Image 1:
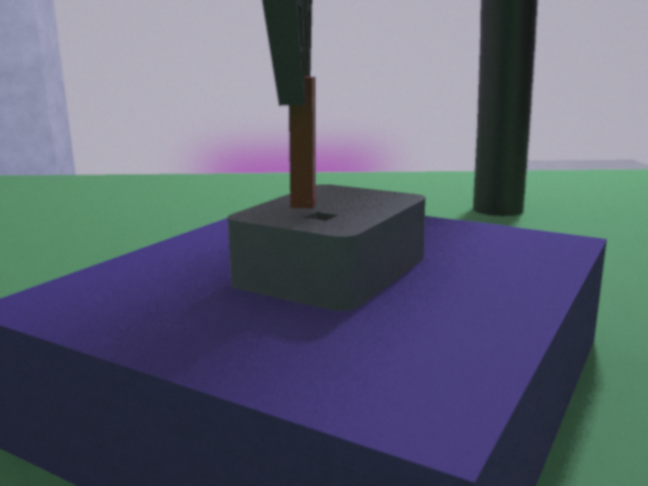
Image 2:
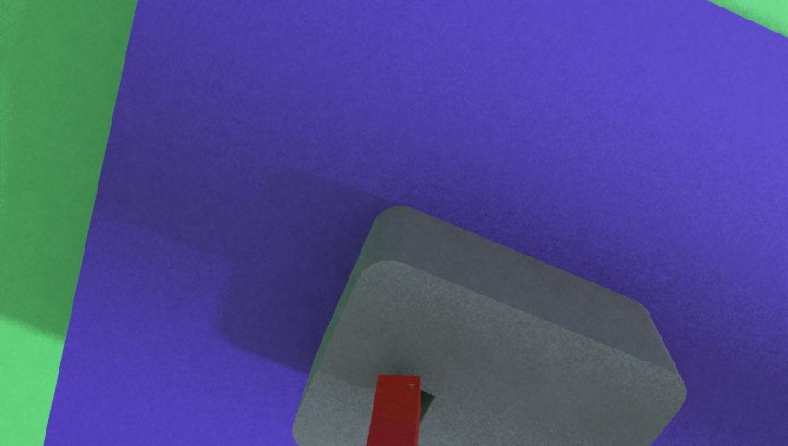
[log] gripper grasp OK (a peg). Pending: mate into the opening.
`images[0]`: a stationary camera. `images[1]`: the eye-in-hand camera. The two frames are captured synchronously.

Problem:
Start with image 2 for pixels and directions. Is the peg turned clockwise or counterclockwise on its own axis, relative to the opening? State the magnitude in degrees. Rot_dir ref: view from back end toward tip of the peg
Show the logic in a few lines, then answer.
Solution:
Across its tip, its midline runs from [379, 391] to [420, 392]
Matched to the opening, that would run from [380, 384] to [418, 399]
So it's rolled about 24° counterclockwise
Final answer: 24° counterclockwise

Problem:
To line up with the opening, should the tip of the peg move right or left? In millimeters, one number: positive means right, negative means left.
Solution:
+1.3

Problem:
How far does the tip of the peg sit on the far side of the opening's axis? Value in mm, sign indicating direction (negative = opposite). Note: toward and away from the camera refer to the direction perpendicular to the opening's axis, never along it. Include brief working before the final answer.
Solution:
Image 2: tip at [399, 392], opening at [405, 404]
Image 1: tip at [303, 205], opening at [321, 216]
Let g be the gap along the axis, d the offset away from image 2's camera, and s the offset to the right in image 2
s ≈ -1.3 mm
In image 2 it looks -2.1 mm out along the axis: 0.66 g + 0.76 d + 0.01 s = -2.1
In image 1 it looks 3.6 mm out along the axis: 0.97 g - 0.06 d + 0.25 s = 3.6
Solving: g = 3.7 mm, d = -5.9 mm
Final answer: -5.9

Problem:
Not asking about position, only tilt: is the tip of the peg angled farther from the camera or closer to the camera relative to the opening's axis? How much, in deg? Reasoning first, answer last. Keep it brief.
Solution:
Tip at [399, 392]
10 mm back along its center line: [395, 430]
If it were straight, that would be at [395, 429]
The difference has a component of 0.5 px farther from the camera
At about 4.38 px/mm, that's 0.5 / 4.38 = 0.1 mm
Its back end leans asin(0.1 / 10) = 1° that way, so its tip points closer to the camera
Final answer: 1° closer

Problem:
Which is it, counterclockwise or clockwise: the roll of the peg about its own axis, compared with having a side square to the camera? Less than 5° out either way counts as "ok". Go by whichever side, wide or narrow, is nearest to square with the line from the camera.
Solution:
Counterclockwise
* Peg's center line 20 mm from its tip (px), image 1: [302, 147]
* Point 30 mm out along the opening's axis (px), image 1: [320, 127]
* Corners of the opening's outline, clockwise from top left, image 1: [303, 217], [317, 211], [339, 214], [326, 220]
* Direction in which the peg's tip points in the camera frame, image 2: [0.09, -0.43, 0.90]
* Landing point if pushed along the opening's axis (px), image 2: [401, 379]
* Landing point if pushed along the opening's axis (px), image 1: [303, 216]
